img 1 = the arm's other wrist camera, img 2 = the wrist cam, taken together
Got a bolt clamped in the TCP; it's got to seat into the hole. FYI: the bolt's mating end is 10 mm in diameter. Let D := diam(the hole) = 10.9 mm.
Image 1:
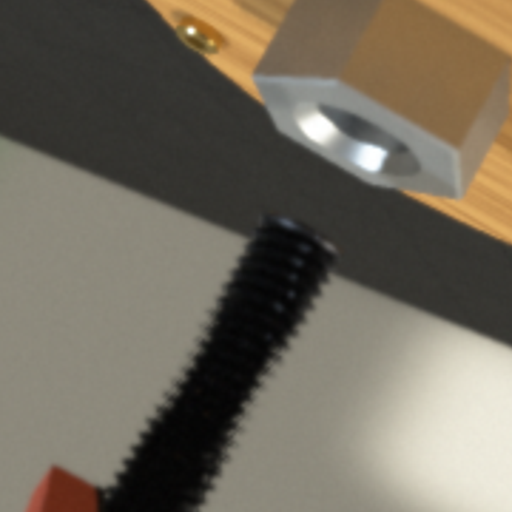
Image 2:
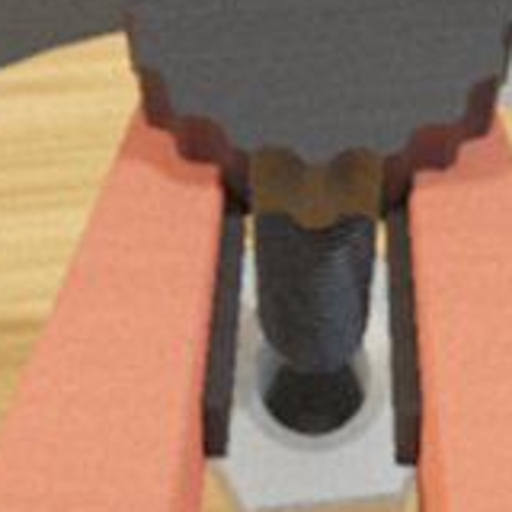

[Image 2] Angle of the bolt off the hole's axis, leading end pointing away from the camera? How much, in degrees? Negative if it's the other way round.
-0.1

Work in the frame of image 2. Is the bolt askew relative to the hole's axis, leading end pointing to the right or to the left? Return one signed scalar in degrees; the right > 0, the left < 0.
0.0

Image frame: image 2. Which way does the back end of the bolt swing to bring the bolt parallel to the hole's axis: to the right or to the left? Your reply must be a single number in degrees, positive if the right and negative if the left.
0.0

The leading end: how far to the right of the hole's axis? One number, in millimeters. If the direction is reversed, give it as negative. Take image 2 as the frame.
0
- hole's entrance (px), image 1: (355, 140)
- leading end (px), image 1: (303, 233)
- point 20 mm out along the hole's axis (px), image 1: (262, 305)
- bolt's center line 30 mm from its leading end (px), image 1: (161, 487)
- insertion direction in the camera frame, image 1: [0.50, -0.86, 0.07]
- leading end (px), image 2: (313, 312)
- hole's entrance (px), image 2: (312, 363)
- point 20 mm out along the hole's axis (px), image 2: (314, 268)
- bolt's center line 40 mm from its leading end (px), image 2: (318, 60)
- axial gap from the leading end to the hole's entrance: 11 mm
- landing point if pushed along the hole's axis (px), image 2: (312, 363)
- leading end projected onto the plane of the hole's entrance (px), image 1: (355, 140)

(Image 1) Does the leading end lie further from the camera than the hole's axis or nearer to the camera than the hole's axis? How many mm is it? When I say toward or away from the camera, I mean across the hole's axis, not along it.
0 mm
